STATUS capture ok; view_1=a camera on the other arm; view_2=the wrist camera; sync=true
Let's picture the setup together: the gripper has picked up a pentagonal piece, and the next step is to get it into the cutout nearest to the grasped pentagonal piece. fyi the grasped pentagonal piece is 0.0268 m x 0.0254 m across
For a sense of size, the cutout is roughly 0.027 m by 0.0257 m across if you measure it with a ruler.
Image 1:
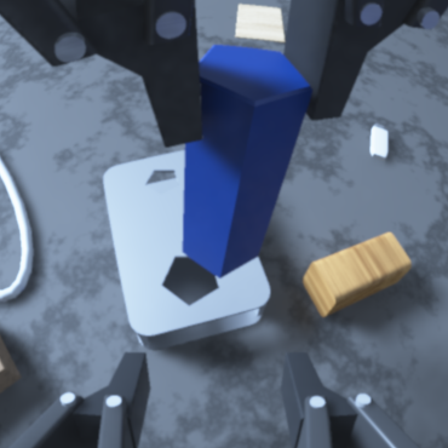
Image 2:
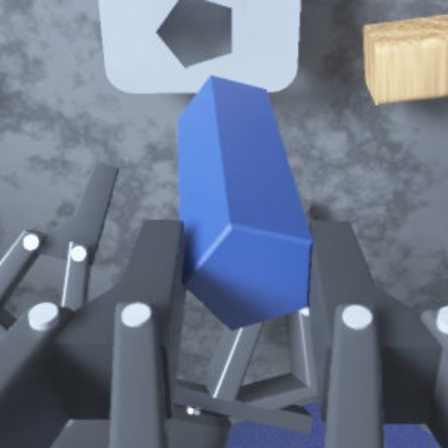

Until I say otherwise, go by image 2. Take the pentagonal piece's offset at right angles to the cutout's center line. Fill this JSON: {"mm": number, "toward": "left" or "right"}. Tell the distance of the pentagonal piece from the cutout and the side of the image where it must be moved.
{"mm": 9.9, "toward": "left"}
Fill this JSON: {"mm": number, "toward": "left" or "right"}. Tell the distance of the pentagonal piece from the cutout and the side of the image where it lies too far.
{"mm": 9.9, "toward": "right"}
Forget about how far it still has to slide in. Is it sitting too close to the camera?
No
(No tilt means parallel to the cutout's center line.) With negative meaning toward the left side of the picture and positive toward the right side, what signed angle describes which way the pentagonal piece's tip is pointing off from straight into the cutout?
-3.7°
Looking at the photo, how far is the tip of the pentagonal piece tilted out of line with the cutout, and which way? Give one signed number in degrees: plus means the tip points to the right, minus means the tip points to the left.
-3.7°
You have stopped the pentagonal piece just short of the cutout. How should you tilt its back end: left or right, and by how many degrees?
Left, 3.7°
